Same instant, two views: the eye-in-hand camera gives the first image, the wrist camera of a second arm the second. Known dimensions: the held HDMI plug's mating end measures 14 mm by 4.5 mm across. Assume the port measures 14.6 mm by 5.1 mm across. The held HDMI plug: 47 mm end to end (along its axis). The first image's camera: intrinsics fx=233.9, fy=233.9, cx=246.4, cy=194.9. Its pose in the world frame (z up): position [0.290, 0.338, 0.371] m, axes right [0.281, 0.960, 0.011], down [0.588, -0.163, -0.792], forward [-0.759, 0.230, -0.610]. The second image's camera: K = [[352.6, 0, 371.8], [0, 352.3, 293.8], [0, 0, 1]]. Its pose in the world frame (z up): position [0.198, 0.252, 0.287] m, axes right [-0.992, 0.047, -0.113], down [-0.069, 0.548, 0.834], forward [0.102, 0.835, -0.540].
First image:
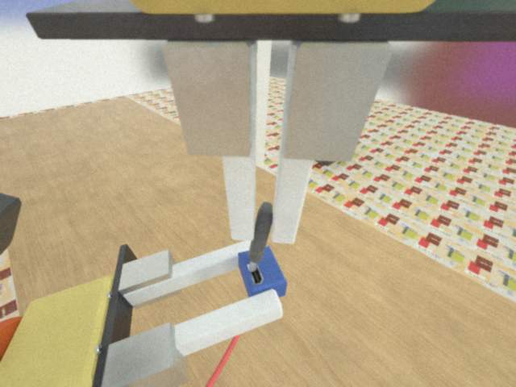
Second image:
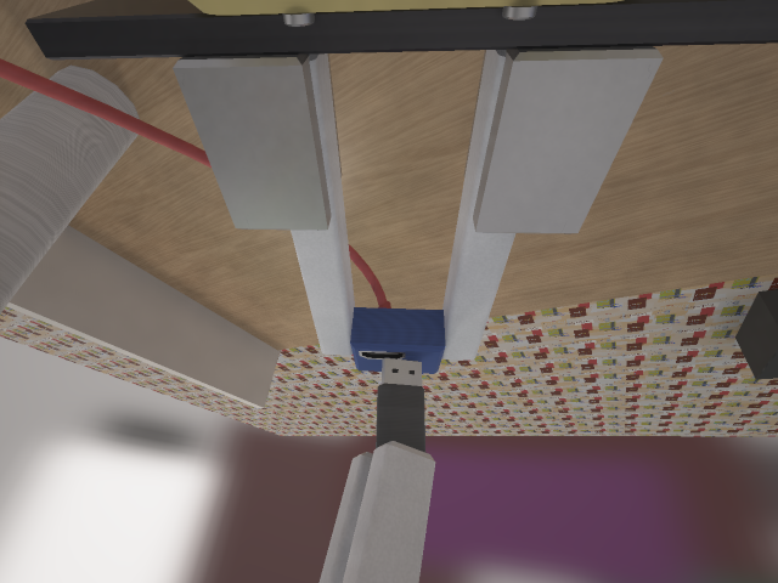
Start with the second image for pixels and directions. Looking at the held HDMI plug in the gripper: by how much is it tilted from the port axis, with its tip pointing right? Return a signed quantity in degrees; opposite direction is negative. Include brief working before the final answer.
Tip at (401, 360)
20 mm back along its center line: (401, 420)
If it were straight, that would be at (399, 418)
The difference has a component of 1.5 px right
At about 3.05 px/mm, that's 1.5 / 3.05 = 0.5 mm
Its rear end leans asin(0.5 / 20) = 1° that way, so its tip points left
Final answer: -1

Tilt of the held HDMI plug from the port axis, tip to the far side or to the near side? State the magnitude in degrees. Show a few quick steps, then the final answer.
Tip at (401, 360)
20 mm back along its center line: (401, 420)
If it were straight, that would be at (399, 418)
The difference has a component of 2.6 px to the far side
At about 0.75 px/mm, that's 2.6 / 0.75 = 3.5 mm
Its rear end leans asin(3.5 / 20) = 10° that way, so its tip points to the near side
Final answer: near side, 10°

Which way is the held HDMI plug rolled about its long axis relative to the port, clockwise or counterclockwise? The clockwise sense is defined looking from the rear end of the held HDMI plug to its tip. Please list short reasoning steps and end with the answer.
Across its tip, its midline runs from (382, 358) to (419, 362)
Matched to the port, that would run from (381, 360) to (420, 361)
So it's rolled about 22° clockwise
Final answer: clockwise

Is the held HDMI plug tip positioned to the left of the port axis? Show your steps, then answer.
Tip at (401, 360), port at (382, 355)
Gap along the axis ≈ 1.5 mm
Pushed straight in, it lands at (401, 356)
Its miss has a component of 18.9 px right
Scale that way ≈ 2.79 px/mm
Offset = 18.9 / 2.79 = 6.8 mm
Final answer: no
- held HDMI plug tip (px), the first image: (252, 263)
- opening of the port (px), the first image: (255, 273)
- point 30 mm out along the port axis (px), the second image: (377, 444)
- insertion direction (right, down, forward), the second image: [0.06, -0.84, 0.54]
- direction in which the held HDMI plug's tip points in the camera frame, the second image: [0.03, -0.92, 0.39]
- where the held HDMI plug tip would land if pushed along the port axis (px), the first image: (252, 265)

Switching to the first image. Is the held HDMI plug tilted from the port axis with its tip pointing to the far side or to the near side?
near side

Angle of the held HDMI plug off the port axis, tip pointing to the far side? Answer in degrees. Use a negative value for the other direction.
-5
